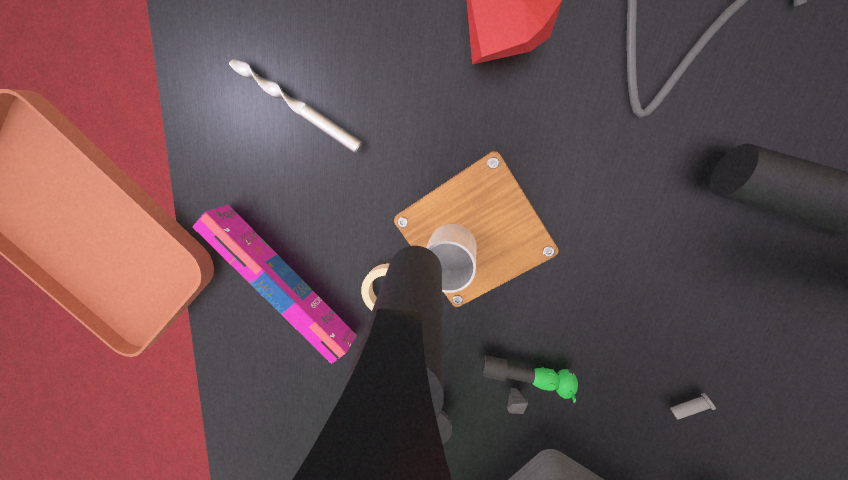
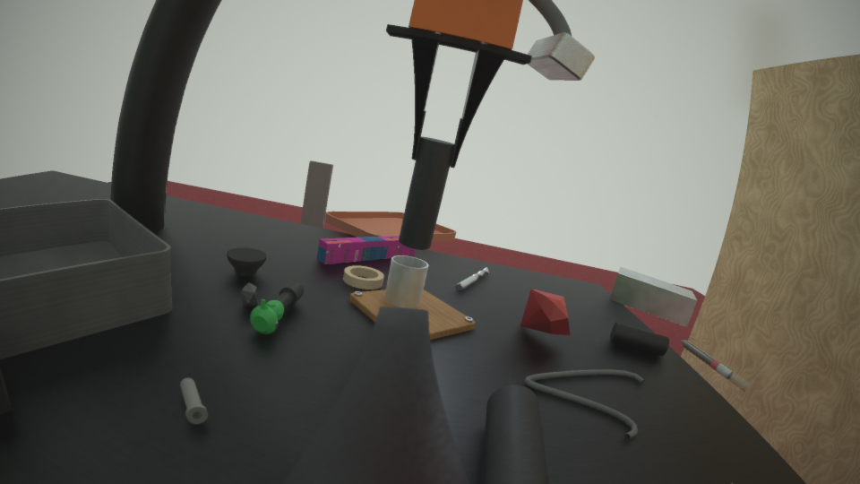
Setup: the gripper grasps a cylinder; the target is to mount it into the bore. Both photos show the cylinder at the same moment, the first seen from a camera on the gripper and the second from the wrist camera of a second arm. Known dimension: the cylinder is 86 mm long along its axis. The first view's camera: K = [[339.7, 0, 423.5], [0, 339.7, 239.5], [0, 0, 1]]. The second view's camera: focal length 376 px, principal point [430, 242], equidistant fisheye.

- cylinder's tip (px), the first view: [415, 270]
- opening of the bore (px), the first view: [447, 267]
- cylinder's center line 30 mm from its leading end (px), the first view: [410, 298]
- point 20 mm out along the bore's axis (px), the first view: [443, 283]
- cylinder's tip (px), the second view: [414, 243]
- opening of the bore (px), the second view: [410, 261]
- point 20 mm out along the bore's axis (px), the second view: [414, 237]
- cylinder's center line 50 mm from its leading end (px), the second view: [427, 185]
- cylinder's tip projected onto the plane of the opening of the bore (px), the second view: [411, 256]
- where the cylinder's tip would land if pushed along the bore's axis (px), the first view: [419, 261]
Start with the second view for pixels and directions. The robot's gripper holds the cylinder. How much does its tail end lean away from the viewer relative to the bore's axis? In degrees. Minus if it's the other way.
-6
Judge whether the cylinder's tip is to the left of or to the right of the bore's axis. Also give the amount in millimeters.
right, 0.6 mm
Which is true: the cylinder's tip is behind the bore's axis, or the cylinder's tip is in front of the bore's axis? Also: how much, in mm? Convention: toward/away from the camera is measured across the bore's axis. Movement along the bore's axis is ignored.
behind, 15.6 mm
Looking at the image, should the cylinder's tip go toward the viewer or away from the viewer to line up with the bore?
toward
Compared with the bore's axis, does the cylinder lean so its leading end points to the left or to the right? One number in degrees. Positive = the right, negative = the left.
-1
